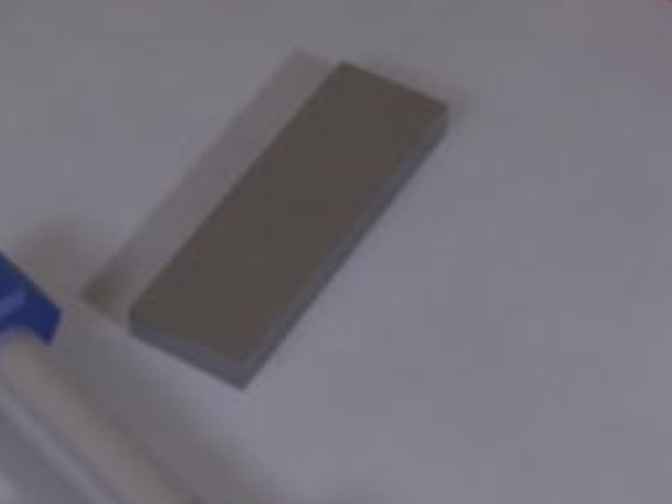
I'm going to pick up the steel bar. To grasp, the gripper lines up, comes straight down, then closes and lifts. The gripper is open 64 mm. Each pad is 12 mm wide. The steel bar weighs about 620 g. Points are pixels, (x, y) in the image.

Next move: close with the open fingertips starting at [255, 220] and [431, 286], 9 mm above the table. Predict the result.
A finger hits the steel bar on the way in.
